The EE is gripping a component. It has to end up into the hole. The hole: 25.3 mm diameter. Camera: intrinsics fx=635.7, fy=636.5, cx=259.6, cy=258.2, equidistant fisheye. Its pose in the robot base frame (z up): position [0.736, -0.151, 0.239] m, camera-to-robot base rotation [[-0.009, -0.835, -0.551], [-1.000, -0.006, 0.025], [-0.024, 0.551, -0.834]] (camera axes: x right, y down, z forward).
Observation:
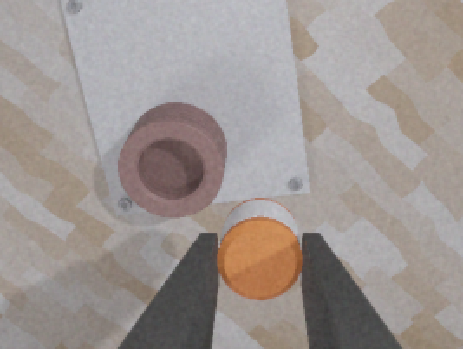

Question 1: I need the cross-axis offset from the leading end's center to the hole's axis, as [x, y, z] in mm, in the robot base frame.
[0.8, 34.9, 0.0]
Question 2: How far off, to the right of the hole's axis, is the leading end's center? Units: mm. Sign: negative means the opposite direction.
34.3
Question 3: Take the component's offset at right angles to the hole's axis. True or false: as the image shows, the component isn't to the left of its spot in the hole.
True
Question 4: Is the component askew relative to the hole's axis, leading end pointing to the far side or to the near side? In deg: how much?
Far side, 14°
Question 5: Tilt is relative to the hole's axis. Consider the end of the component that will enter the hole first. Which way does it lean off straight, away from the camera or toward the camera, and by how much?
Away from the camera, 14°
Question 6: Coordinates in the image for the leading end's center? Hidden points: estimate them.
(260, 232)
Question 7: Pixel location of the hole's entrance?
(170, 171)
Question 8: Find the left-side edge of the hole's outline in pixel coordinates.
(137, 165)
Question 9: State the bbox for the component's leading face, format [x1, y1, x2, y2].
[229, 202, 291, 261]
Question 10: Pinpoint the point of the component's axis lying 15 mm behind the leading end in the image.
(260, 248)
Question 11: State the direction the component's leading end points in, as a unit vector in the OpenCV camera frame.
[0.00, -0.34, 0.94]
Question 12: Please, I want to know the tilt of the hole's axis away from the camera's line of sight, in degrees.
27°
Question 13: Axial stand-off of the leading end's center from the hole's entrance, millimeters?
42.9 mm
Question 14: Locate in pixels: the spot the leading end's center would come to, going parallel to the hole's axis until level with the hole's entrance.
(262, 173)
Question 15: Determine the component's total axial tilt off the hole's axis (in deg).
14°
